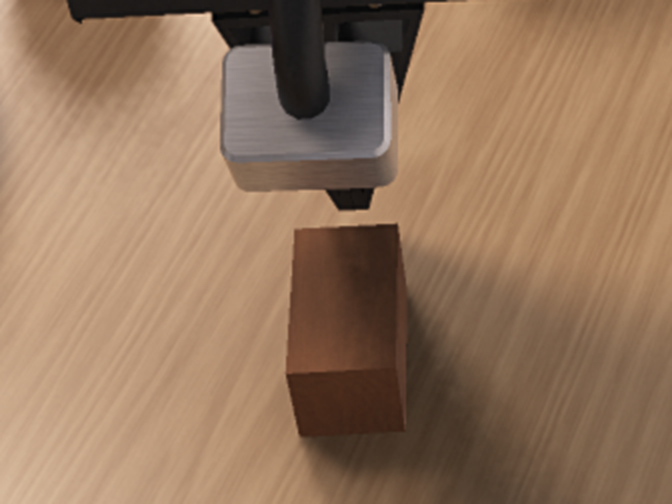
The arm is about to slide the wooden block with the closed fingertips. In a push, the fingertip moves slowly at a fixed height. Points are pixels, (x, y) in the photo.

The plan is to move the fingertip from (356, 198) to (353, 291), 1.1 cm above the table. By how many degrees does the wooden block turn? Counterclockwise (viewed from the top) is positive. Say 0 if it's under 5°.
0

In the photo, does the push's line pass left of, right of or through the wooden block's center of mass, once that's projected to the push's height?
Through it

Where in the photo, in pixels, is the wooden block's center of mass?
(349, 328)

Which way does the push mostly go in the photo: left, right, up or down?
down
